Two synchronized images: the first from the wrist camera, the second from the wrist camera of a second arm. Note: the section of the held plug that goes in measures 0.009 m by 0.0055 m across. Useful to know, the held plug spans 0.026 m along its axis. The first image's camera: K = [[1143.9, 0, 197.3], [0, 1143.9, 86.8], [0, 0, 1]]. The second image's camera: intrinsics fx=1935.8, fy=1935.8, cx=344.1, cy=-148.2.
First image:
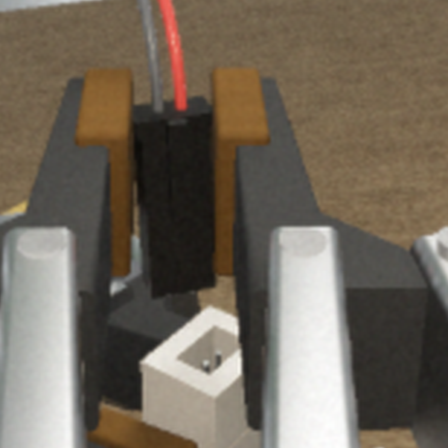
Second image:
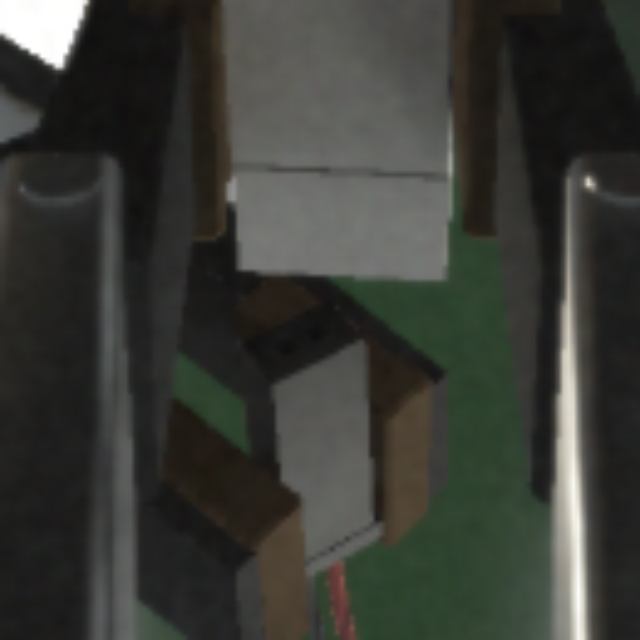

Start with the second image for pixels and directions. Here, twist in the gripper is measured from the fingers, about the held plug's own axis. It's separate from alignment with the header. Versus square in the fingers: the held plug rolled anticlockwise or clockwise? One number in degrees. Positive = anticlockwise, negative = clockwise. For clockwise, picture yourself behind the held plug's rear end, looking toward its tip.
+14.5

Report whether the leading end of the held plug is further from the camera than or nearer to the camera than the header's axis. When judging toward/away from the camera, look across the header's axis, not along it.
nearer

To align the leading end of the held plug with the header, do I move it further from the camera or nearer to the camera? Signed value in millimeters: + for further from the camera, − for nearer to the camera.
+2.4

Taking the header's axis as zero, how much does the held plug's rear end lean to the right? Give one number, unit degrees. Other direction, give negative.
+0.8

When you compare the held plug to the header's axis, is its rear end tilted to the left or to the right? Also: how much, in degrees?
right, 0.8°

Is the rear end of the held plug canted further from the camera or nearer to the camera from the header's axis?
nearer

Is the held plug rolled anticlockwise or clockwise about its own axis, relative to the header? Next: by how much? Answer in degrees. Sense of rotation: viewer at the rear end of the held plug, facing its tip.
clockwise, 37.7°

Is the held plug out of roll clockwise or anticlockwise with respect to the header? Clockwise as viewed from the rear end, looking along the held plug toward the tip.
clockwise
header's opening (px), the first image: (212, 349)
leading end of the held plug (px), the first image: (179, 284)
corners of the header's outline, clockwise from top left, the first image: (174, 358), (214, 324), (249, 340), (209, 375)
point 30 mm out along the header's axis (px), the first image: (214, 163)
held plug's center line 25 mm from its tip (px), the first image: (170, 115)
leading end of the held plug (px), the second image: (302, 338)
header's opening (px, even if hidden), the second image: (349, 215)
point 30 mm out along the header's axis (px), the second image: (355, 444)
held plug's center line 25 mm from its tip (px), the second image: (315, 533)
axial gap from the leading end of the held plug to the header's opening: 12.0 mm
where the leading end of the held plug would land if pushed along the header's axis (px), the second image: (297, 240)
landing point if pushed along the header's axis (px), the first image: (179, 355)
